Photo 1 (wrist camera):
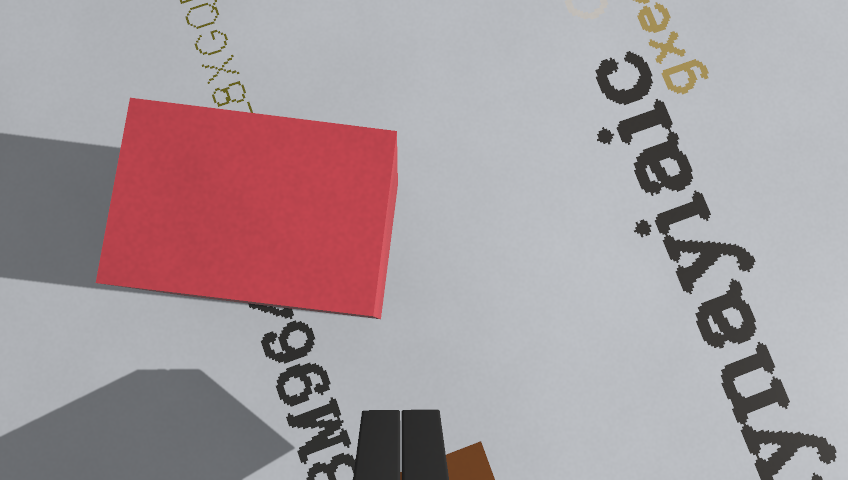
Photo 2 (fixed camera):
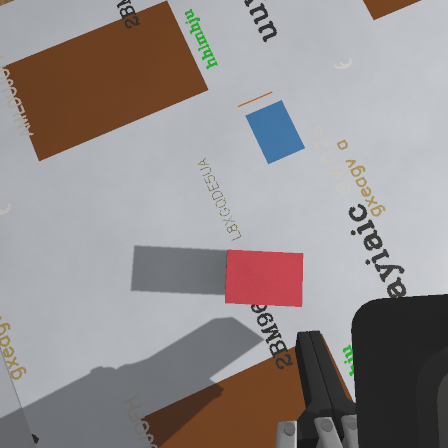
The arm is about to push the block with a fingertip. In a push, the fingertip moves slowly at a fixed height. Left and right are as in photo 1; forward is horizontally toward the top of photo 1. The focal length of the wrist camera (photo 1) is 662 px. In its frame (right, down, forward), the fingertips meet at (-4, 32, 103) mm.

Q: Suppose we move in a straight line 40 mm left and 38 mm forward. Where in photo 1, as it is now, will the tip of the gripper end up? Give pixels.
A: (154, 205)

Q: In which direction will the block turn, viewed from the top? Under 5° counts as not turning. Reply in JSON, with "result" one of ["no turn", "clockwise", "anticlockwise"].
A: {"result": "clockwise"}
